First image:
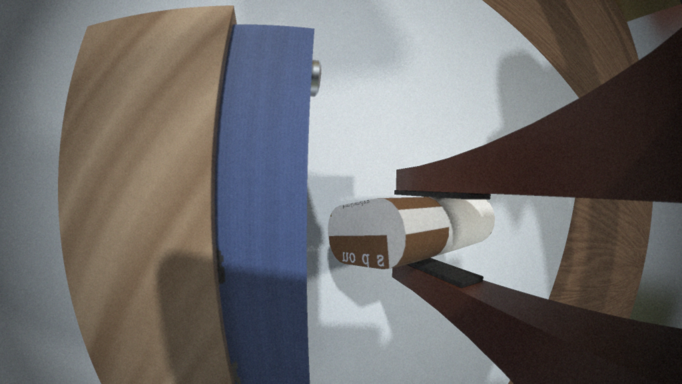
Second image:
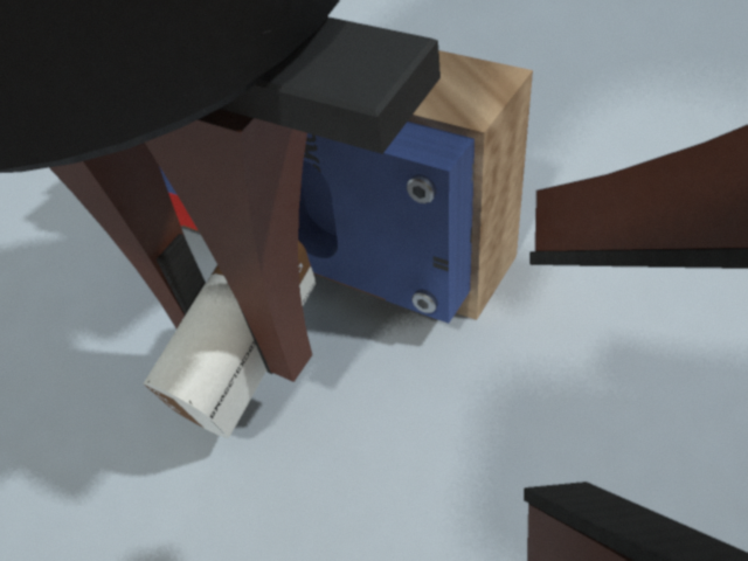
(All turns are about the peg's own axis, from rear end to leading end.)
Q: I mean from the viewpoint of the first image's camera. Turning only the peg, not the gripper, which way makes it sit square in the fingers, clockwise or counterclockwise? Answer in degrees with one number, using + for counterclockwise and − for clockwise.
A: -9.9
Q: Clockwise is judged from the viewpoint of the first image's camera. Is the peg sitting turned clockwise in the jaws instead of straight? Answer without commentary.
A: no
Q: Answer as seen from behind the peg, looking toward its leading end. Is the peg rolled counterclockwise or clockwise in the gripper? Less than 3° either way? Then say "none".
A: clockwise
